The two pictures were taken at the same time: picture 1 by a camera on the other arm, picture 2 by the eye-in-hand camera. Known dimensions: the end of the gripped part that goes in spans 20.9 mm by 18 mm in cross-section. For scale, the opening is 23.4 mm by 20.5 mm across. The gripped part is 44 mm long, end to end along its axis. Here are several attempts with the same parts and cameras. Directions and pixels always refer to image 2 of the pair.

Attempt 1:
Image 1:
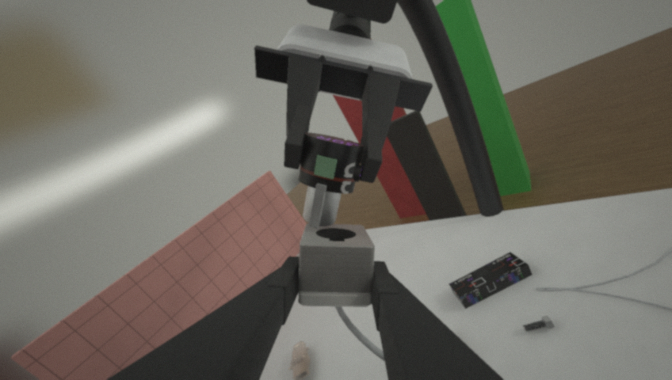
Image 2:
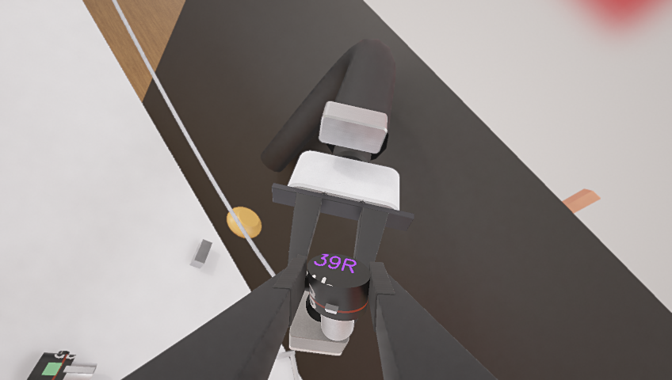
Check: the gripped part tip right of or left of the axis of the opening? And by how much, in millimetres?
12 mm right
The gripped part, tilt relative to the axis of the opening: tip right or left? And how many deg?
11° right
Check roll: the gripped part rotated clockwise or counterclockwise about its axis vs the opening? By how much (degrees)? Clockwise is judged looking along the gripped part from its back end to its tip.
12° clockwise
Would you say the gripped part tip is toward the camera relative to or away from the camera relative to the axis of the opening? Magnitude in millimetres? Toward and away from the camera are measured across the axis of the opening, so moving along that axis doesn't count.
10 mm toward
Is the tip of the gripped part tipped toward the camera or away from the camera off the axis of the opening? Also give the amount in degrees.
11° toward
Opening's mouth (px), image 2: [322, 303]
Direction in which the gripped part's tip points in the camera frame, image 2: [-0.01, 0.86, 0.51]
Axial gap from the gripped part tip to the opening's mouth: 5 mm

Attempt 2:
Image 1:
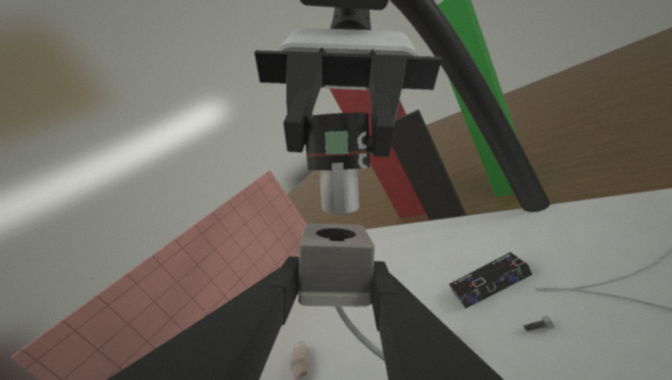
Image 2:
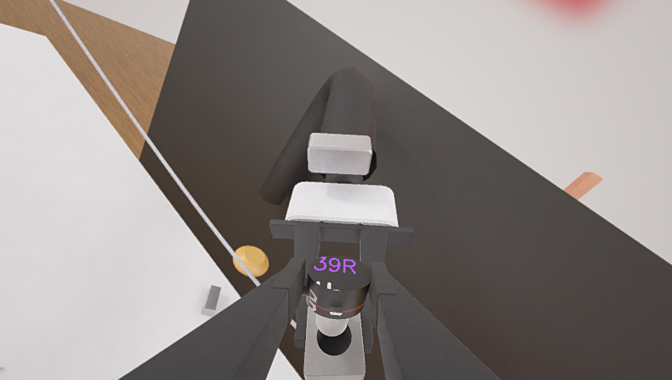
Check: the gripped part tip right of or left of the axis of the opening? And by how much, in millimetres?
2 mm left
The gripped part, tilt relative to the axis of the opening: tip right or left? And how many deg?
5° left
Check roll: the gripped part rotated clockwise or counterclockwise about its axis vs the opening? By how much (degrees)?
4° clockwise
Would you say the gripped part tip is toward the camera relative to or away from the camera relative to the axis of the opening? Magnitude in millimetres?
3 mm away
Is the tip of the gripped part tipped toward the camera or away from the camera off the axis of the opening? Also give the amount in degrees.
4° toward
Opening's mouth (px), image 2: [334, 335]
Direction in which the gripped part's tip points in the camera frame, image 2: [-0.10, 0.81, 0.58]
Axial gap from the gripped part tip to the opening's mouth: 13 mm

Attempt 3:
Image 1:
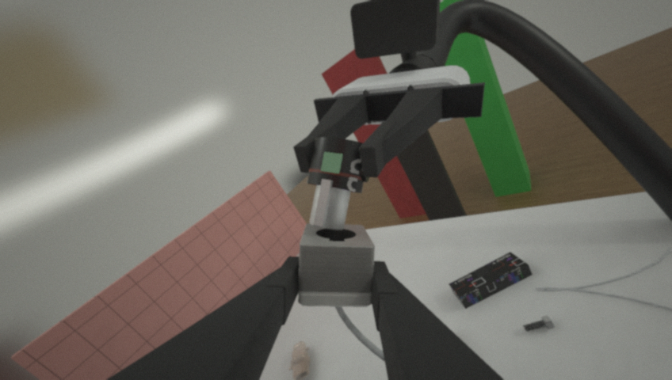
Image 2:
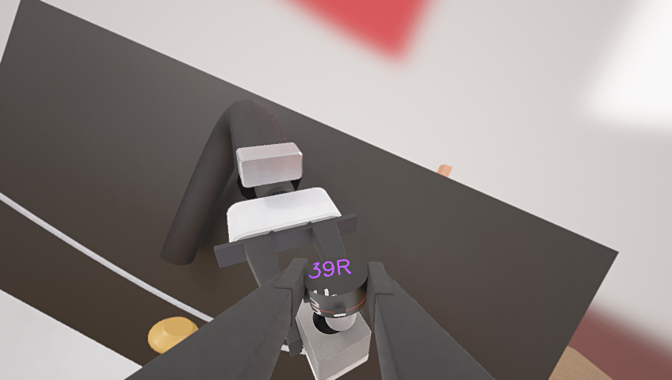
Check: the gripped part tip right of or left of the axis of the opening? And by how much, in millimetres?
6 mm right
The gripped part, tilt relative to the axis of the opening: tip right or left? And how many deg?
4° right
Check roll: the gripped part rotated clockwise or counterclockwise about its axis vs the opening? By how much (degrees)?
22° clockwise
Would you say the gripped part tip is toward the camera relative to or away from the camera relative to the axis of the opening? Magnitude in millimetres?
0 mm
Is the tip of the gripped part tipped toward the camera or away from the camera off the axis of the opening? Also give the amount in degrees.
11° away
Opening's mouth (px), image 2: [330, 316]
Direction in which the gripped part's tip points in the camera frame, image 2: [0.07, 0.74, 0.67]
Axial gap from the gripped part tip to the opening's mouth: 3 mm

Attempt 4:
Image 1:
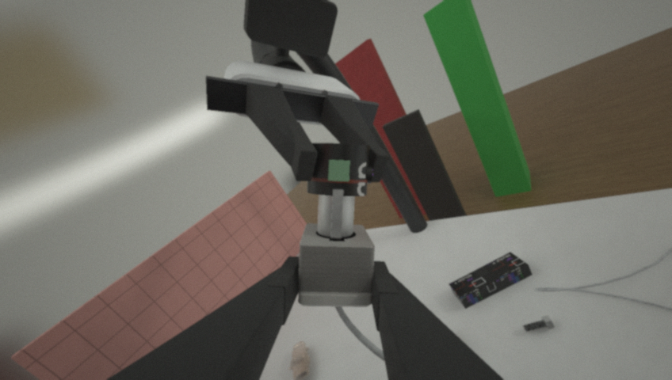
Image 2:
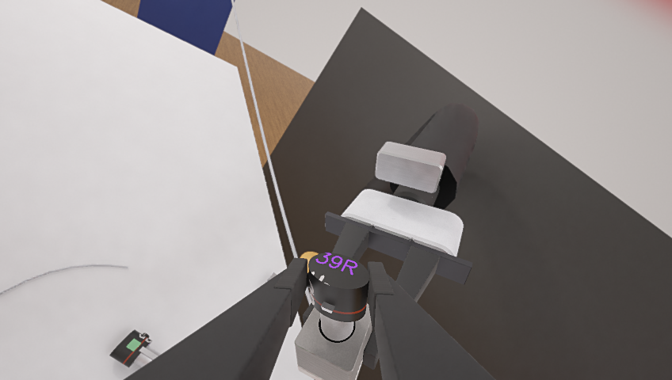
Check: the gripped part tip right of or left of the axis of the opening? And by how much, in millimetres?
0 mm
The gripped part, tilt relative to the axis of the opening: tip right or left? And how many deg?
0°
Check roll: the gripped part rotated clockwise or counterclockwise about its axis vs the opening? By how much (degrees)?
0°
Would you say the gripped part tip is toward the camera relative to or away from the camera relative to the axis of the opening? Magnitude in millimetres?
1 mm toward
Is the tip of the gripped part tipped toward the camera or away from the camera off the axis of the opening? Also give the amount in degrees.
0°
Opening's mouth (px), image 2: [337, 323]
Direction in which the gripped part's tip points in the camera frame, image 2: [-0.01, 0.86, 0.51]
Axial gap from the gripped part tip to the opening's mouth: 0 mm
